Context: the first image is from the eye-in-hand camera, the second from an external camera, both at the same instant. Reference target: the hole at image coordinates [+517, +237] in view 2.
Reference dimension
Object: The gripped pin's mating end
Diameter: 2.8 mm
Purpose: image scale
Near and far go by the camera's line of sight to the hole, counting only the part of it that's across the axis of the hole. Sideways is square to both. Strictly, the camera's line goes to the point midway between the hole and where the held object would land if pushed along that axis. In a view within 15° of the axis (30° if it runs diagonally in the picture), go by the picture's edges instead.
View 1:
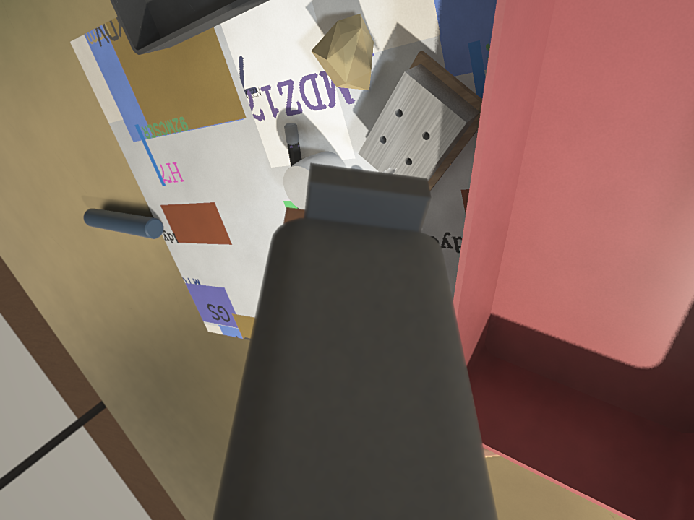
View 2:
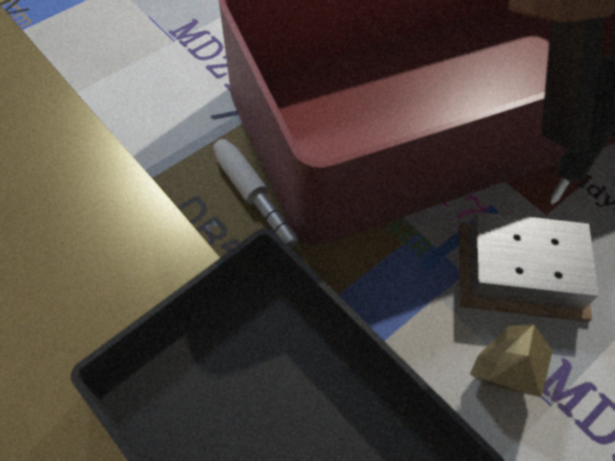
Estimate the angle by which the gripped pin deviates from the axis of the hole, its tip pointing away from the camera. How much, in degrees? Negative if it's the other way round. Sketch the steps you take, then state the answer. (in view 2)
If it were straight, the gripped pin would be seen about 40° from end-on
It's seen about 38° from end-on
Its tail end leans 40 - 38 = 2° closer to the camera, so its tip points farther from the camera
So: 2
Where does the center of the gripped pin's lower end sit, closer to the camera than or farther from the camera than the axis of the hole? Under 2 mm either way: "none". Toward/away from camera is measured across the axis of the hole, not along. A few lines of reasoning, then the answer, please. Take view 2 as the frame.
View 2: tip at (551, 203), hole at (517, 237)
View 1: tip at (396, 167), hole at (426, 136)
Let g be the gap along the axis, d the offset away from view 2's camera, and s the offset to the right in view 2
s ≈ 3.8 mm
In view 2 it looks 17.2 mm out along the axis: 0.59 g + 0.81 d - 0.01 s = 17.2
In view 1 it looks 3.4 mm across the axis (down is positive): 0.98 d - 0.21 s = 3.4
Solving: g = 23.3 mm, d = 4.3 mm
So: Farther
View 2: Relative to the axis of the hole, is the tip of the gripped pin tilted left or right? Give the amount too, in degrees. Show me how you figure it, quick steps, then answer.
Tip at (551, 203)
50 mm back along its center line: (605, 113)
If it were straight, that would be at (613, 112)
The difference has a component of 6.2 px left
At about 3.51 px/mm, that's 6.2 / 3.51 = 1.8 mm
Its tail end leans asin(1.8 / 50) = 2° that way, so its tip points right
So: 2° right
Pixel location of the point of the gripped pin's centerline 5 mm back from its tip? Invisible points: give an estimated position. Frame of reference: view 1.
(390, 172)
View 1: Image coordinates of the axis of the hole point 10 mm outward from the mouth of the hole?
(415, 143)
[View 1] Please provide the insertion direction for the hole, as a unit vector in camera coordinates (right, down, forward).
[0.55, -0.49, 0.68]
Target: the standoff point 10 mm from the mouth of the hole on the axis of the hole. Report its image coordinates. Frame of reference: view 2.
(525, 224)
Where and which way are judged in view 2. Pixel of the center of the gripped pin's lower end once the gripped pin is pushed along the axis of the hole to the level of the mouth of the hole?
(530, 235)
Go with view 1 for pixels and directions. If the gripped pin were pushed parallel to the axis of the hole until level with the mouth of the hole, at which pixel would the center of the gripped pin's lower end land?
(422, 148)
